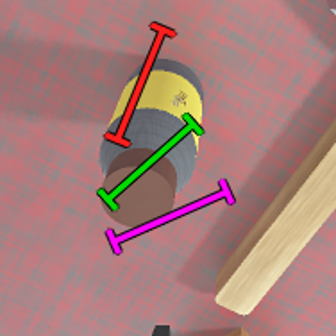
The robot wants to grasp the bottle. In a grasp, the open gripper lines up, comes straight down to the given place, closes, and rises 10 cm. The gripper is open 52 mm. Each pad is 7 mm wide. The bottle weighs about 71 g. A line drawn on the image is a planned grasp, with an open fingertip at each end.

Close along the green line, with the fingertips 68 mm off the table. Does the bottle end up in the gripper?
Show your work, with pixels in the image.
Open fingertips: (107, 199) and (193, 124)
Way in: clear.
The fingers overlap it by 23 mm from their tips.
Width at the pads: 34 mm
Once gripped, the pads press on it about 30° from head-on.
Weight: about 71 g
Center of mass: (154, 133), 0 mm horizontally from the middle of where it's gripped
The pads can hold that.
Answer: Yes
